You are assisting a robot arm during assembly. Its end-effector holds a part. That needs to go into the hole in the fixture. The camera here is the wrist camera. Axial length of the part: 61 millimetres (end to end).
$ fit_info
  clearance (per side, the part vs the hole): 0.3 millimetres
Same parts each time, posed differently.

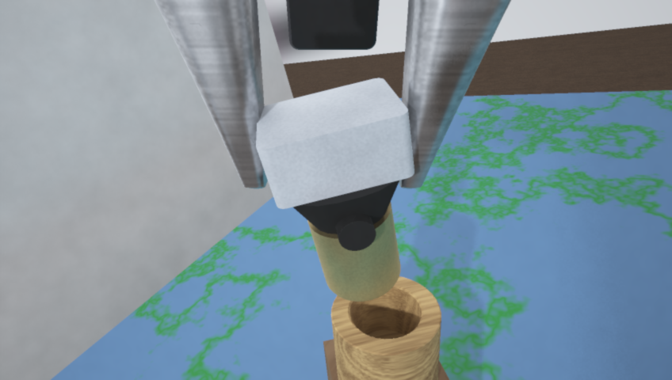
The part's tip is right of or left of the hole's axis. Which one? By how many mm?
7.3 mm left
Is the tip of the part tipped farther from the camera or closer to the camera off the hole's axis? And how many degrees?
8 deg farther
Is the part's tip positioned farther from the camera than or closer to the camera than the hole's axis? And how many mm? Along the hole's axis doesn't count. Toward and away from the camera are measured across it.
3.7 mm closer
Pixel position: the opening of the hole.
(385, 309)

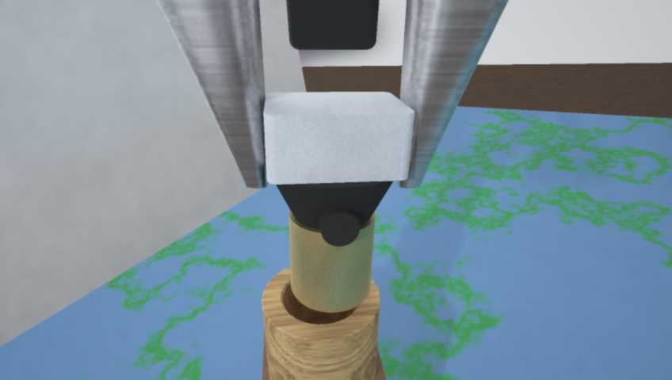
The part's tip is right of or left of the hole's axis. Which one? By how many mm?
3.2 mm right
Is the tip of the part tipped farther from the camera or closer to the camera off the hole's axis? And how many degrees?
2 deg closer
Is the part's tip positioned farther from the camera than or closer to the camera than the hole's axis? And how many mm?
3.8 mm closer
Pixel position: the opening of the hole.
(321, 294)

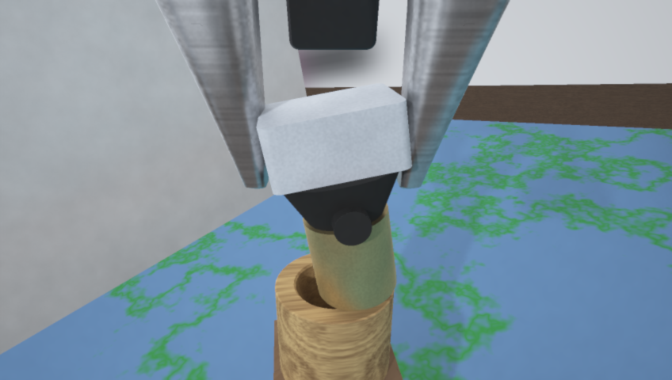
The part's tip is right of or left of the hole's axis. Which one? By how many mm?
7.7 mm right
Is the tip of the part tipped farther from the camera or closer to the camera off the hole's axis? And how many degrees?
2 deg farther
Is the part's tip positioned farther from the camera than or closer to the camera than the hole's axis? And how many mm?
4.2 mm closer
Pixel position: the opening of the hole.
(334, 281)

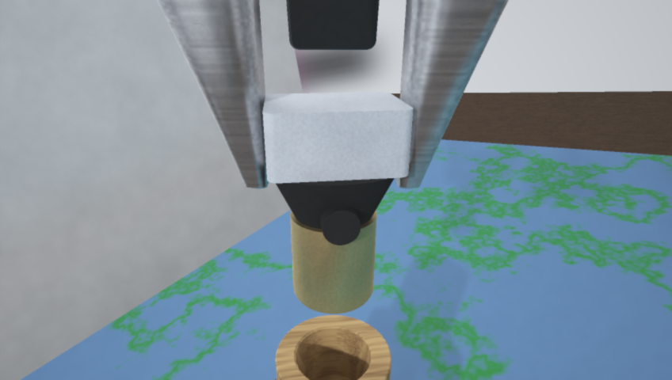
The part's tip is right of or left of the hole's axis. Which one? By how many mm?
0.0 mm
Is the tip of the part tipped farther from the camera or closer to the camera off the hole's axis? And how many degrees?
0 deg
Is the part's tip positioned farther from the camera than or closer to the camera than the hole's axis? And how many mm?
0.0 mm
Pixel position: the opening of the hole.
(333, 353)

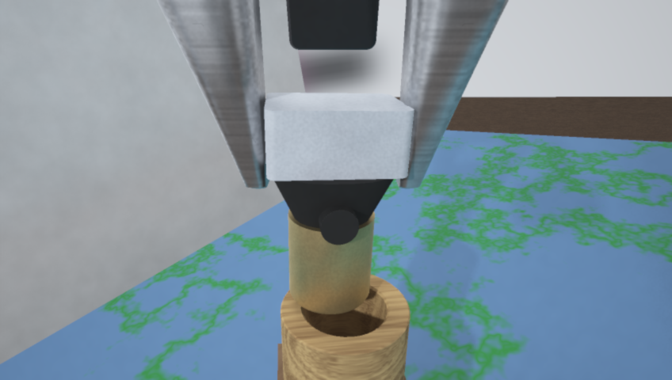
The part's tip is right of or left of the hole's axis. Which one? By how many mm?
5.1 mm left
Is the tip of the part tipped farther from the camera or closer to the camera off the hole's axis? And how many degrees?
0 deg
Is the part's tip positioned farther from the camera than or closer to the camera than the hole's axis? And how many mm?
5.1 mm farther
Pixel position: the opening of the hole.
(345, 305)

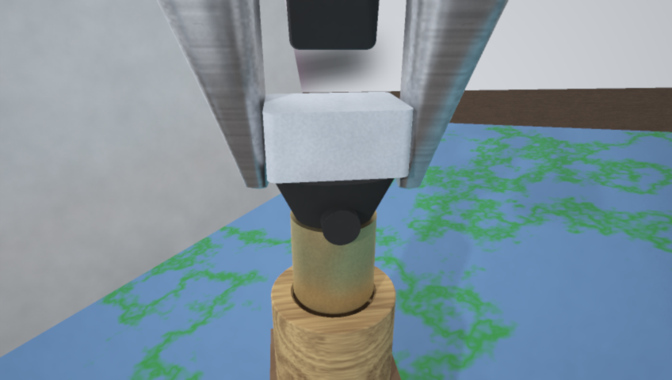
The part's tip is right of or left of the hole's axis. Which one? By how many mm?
0.0 mm
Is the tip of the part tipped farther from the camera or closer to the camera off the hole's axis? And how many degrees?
0 deg
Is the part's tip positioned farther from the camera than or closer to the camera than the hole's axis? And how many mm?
0.1 mm closer
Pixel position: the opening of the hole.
(333, 288)

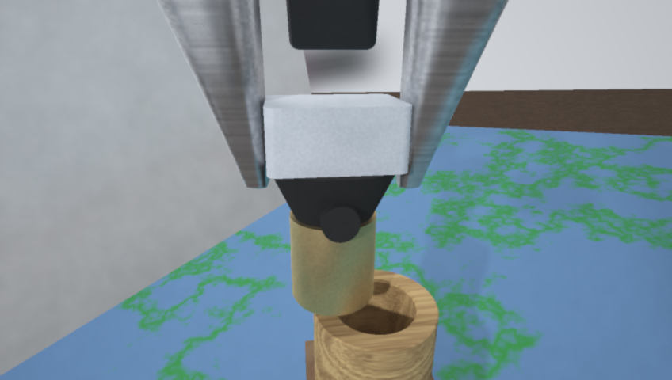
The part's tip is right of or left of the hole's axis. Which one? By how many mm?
13.8 mm left
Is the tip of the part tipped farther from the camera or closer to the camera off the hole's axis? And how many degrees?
3 deg closer
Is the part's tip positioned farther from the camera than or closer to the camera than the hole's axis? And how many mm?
1.1 mm closer
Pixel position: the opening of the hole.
(375, 304)

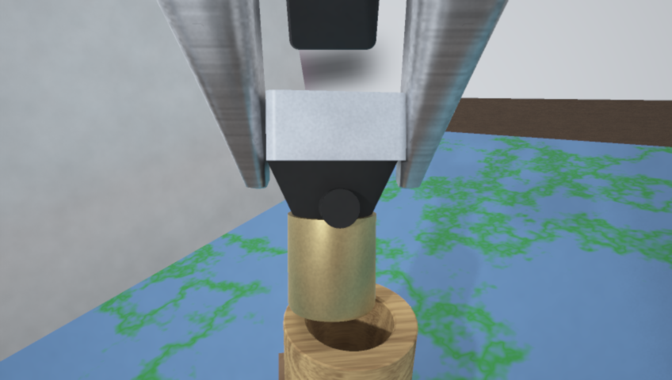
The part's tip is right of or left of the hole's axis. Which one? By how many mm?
5.8 mm left
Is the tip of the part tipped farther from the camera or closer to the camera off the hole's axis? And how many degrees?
17 deg closer
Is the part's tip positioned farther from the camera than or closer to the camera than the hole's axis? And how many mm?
0.5 mm closer
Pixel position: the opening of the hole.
(350, 316)
